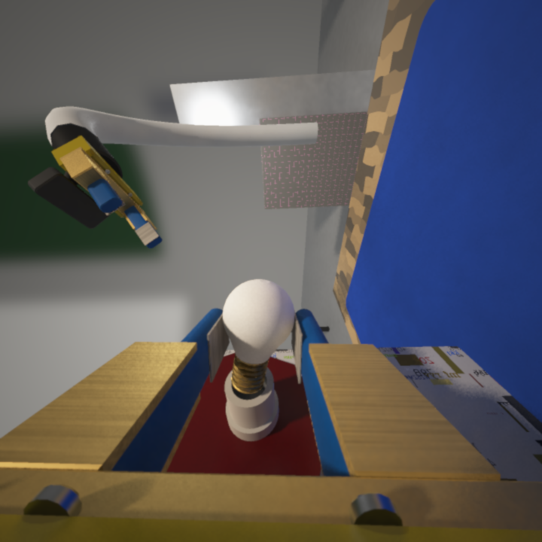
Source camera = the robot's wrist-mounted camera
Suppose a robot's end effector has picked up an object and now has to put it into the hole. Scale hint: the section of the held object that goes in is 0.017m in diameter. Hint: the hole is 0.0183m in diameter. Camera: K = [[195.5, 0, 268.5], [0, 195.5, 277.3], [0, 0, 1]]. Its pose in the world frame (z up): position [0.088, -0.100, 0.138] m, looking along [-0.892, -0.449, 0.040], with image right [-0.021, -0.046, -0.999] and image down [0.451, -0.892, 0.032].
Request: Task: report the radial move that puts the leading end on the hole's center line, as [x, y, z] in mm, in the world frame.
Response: [-1.2, 0.0, -0.5]

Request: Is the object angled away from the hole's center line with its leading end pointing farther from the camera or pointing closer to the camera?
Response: closer

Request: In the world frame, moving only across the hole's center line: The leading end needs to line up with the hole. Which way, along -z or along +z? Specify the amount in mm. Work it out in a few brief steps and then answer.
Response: Move right ≈ 0.8 mm, along [-0.24, 0.00, -0.97]
Move farther from the camera ≈ 1.1 mm, along [-0.97, 0.00, 0.24]
z: 0.8 × -0.97 + 1.1 × 0.24 = -0.5 mm
Answer: 0.5 mm -z

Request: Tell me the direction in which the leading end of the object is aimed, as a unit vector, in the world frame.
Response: [0.22, -0.95, 0.21]

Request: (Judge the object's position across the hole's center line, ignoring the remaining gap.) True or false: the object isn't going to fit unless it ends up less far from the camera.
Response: False

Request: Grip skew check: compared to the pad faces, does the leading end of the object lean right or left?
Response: left

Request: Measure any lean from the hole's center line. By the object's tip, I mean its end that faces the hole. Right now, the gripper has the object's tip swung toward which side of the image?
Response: Left

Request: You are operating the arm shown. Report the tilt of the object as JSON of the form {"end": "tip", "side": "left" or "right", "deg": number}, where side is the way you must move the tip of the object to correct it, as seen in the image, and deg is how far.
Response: {"end": "tip", "side": "right", "deg": 15}

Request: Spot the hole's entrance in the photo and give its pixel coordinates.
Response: (249, 382)

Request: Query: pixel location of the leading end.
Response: (247, 381)

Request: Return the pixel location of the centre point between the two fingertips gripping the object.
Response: (260, 325)

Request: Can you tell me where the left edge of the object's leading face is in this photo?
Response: (232, 381)

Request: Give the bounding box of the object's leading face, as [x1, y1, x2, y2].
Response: [232, 370, 262, 393]

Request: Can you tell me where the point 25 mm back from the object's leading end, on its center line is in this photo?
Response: (255, 337)

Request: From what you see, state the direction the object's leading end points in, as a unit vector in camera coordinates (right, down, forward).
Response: [-0.17, 0.96, 0.24]

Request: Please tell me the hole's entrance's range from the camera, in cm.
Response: 11.5 cm

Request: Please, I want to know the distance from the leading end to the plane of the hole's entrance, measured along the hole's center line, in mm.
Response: 2.5

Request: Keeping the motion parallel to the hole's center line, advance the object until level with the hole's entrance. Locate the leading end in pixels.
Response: (248, 384)

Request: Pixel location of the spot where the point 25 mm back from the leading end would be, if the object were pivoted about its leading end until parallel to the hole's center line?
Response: (242, 344)
